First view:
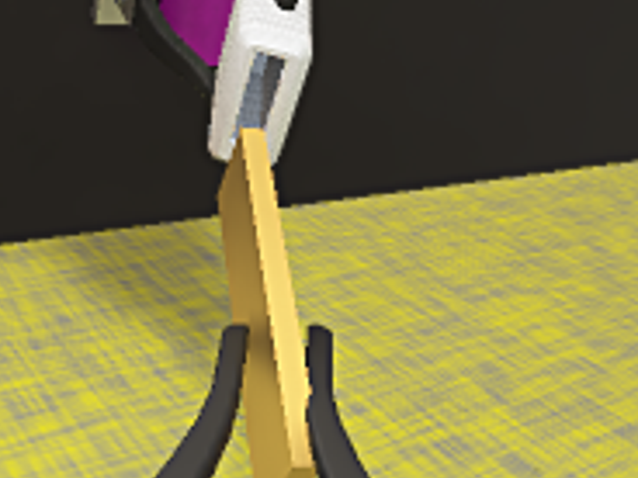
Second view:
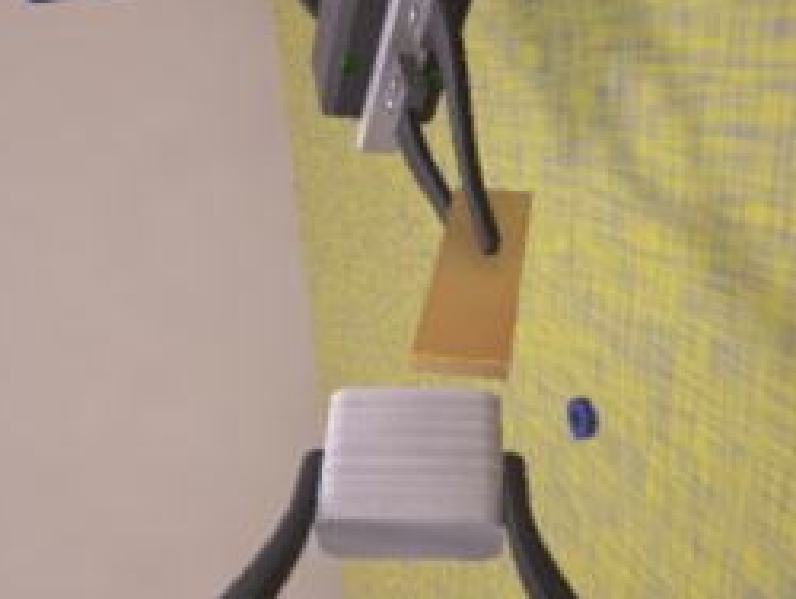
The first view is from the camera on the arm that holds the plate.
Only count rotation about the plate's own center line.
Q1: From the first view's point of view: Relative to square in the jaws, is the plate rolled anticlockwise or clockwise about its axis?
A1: clockwise
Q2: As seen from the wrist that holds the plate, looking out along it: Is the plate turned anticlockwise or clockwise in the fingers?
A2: clockwise
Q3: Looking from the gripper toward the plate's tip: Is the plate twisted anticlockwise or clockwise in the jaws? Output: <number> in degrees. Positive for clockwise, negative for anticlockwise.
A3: 18
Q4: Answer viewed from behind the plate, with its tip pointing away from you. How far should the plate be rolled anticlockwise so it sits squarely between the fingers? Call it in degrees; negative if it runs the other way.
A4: 18
